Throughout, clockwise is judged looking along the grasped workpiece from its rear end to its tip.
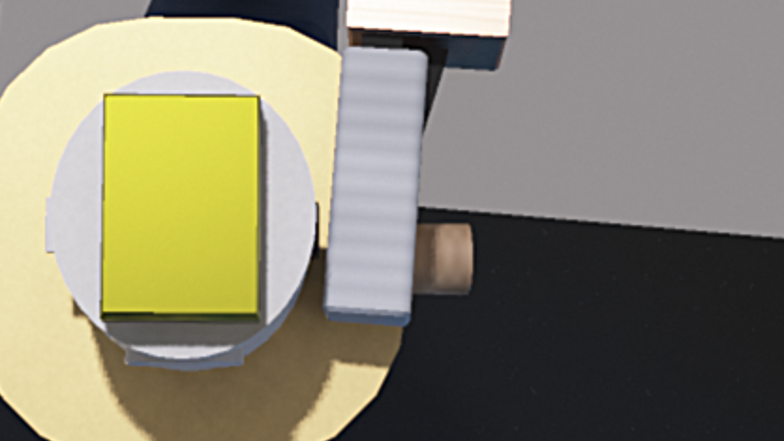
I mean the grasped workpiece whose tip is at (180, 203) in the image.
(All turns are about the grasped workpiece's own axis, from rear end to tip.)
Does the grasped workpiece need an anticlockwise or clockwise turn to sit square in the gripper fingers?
anticlockwise

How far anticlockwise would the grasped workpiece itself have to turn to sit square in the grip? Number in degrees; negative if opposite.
4
